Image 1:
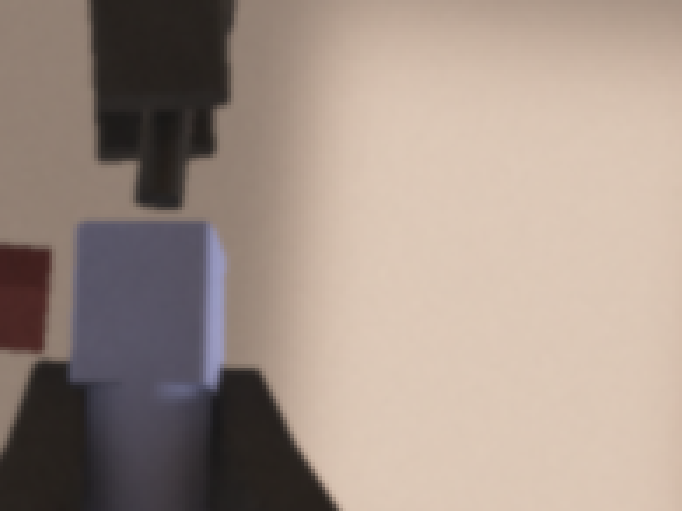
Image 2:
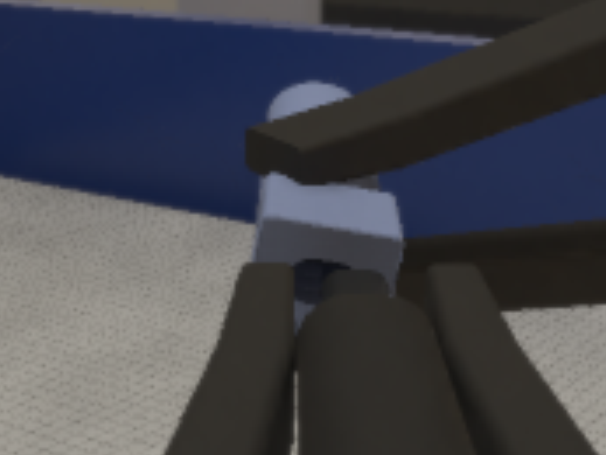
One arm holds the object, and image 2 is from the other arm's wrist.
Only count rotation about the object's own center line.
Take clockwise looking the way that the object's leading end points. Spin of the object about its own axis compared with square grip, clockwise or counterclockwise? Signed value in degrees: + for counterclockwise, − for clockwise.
+12
